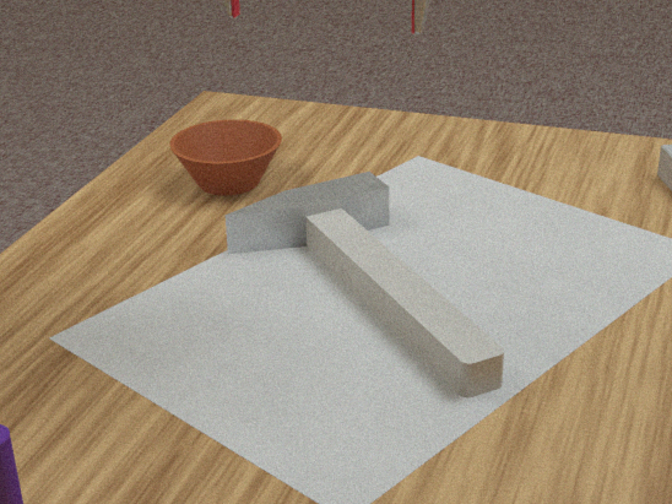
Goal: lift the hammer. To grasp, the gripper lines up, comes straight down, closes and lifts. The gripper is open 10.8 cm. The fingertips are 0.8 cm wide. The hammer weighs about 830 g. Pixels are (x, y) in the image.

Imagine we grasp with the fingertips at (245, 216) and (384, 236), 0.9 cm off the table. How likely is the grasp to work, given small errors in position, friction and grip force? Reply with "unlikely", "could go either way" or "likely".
could go either way
